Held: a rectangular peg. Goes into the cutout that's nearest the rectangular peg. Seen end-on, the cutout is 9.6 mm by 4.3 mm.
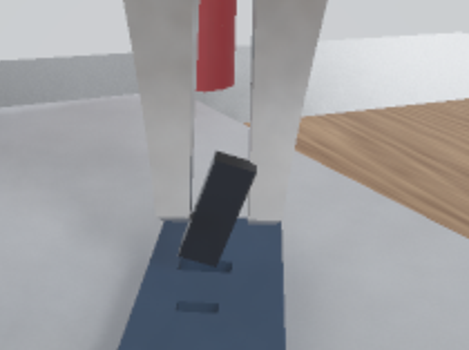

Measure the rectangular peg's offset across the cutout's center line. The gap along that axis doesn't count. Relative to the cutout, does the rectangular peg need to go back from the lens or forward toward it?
Forward toward the lens, 1.7 mm.

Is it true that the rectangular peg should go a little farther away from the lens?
No

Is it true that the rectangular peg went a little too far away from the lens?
Yes

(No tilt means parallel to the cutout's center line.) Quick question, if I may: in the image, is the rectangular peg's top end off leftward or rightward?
It is off 16° rightward.

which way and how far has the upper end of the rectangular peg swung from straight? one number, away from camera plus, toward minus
-15°

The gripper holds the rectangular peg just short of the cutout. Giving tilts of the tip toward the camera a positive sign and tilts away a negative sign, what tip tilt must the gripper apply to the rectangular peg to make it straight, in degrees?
+15°

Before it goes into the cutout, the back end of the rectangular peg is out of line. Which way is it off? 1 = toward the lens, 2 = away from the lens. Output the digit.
1
